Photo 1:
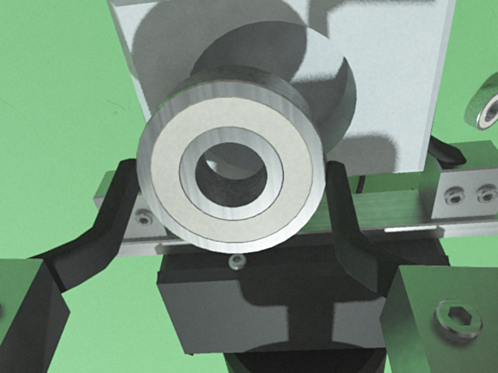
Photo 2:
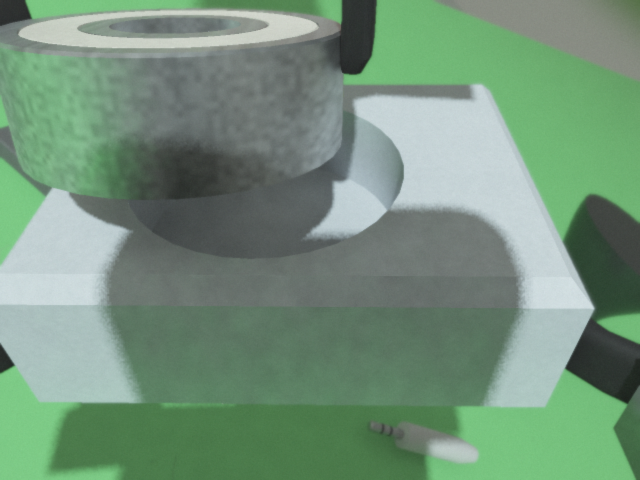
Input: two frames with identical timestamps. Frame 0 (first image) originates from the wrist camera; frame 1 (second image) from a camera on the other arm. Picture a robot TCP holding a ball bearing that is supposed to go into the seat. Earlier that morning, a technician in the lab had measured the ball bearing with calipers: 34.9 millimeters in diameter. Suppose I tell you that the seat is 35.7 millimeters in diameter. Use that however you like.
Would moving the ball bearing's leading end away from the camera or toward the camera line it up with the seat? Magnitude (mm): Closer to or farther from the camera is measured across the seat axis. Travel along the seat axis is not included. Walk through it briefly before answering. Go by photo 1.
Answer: Photo 1: leading end at (235, 150), seat at (270, 107)
Photo 2: leading end at (189, 136), seat at (266, 164)
Let g be the gap along the axis, d the offset away from photo 1's camera, and s the offset to the right in photo 1
s ≈ -7.0 mm
In photo 1 it looks 8.6 mm out along the axis: 0.5 g + 0.86 d + 0.07 s = 8.6
In photo 2 it looks 3.8 mm out along the axis: 0.84 g - 0.53 d - 0.15 s = 3.8
Solving: g = 7.3 mm, d = 6.3 mm
Final answer: toward, 6.3 mm

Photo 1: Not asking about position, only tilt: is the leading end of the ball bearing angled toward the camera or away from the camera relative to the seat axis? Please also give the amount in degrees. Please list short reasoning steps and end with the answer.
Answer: If it were straight, the ball bearing would be seen about 36° from end-on
It's seen about 23° from end-on
Its rear end leans 36 - 23 = 13° toward the camera, so its leading end points away from the camera
Final answer: away, 13°

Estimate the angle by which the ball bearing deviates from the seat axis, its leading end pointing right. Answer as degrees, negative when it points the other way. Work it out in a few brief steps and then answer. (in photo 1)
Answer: Leading end at (235, 150)
10 mm back along its center line: (231, 171)
If it were straight, that would be at (232, 181)
The difference has a component of 1.0 px left
At about 5.35 px/mm, that's 1.0 / 5.35 = 0.2 mm
Its rear end leans asin(0.2 / 10) = 1° that way, so its leading end points right
Final answer: +1
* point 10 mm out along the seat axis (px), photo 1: (271, 133)
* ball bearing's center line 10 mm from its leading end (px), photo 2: (178, 44)
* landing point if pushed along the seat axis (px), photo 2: (199, 188)
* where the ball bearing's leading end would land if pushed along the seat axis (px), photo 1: (237, 131)

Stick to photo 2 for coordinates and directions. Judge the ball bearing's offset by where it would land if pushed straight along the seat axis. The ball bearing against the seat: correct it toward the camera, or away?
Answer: away
